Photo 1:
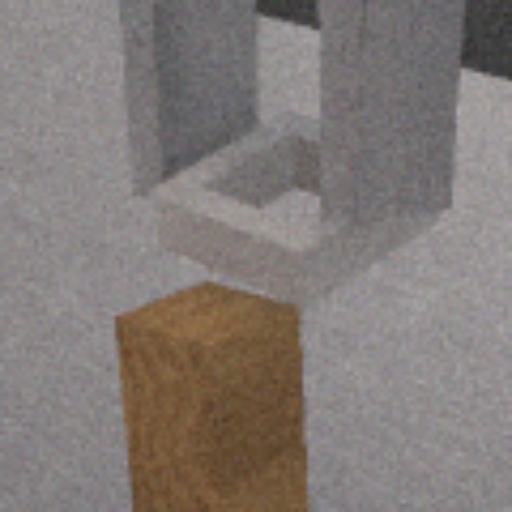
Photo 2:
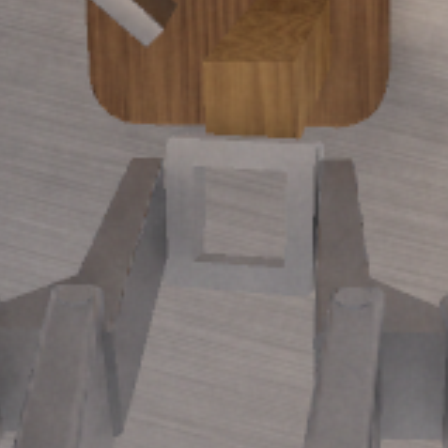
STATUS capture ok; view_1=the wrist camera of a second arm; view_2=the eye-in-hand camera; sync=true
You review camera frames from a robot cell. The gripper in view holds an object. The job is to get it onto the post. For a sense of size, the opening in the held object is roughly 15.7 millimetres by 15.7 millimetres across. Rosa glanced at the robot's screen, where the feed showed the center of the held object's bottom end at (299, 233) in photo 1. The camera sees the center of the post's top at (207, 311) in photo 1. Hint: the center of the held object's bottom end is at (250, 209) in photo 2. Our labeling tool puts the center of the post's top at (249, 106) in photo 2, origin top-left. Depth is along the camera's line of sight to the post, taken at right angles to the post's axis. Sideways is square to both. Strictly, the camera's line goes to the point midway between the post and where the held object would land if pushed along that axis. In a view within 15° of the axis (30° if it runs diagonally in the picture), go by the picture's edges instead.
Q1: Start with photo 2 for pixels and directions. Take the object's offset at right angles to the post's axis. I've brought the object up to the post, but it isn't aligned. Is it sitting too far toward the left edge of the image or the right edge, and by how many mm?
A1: The right edge, 8.0 mm

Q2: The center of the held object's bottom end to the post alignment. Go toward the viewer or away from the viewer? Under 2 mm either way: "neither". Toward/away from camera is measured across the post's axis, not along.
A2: Toward

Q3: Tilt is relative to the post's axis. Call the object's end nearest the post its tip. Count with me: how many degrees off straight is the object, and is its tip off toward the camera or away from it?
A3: 6 degrees, away from the camera.

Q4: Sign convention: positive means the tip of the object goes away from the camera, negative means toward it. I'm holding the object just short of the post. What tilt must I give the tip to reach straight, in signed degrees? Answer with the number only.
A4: -6

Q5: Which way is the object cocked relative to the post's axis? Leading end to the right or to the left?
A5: Right
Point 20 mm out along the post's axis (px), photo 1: (194, 137)
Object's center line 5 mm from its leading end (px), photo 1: (296, 195)
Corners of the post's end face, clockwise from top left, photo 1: (114, 317), (207, 280), (300, 306), (207, 346)
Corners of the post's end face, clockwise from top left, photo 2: (203, 61), (293, 62), (295, 150), (206, 149)
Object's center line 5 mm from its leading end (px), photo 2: (242, 214)
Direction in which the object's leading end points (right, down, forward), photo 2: [0.19, -0.07, 0.98]
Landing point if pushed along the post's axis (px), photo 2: (254, 200)
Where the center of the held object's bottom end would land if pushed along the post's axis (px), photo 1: (301, 271)
